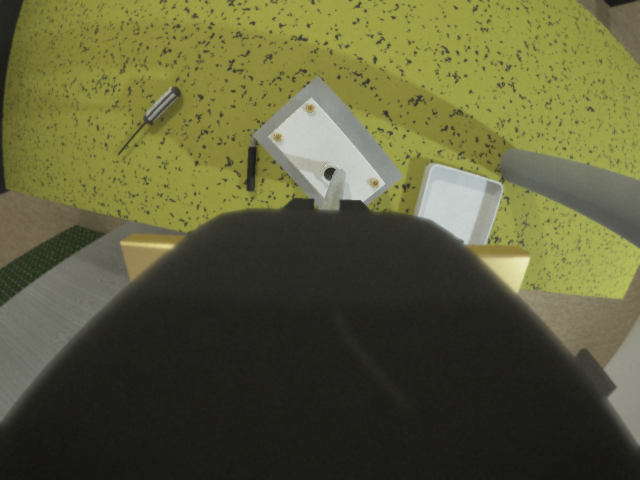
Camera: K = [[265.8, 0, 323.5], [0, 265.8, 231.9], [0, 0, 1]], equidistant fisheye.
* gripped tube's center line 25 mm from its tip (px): [337, 184]

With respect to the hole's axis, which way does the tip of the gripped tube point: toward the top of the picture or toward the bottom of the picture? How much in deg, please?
3.7° up

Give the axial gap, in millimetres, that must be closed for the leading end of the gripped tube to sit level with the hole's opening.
Hard to tell from nearly end-on: probably 0 to 6 mm. A side view would help.
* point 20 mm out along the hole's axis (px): [330, 179]
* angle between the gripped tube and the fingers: 6.9°

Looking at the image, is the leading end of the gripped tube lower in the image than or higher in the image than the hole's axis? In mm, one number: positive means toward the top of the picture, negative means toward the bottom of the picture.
0
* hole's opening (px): [331, 174]

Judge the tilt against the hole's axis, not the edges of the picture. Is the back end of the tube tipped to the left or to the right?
left

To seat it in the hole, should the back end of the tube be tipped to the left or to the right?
right
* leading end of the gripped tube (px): [339, 174]
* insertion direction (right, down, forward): [0.04, -0.36, 0.93]
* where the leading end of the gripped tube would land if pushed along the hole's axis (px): [339, 174]
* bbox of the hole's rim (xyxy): [323, 167, 338, 181]
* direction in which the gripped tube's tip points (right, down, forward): [0.11, -0.42, 0.90]
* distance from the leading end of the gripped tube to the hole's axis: 6 mm
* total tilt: 5.5°
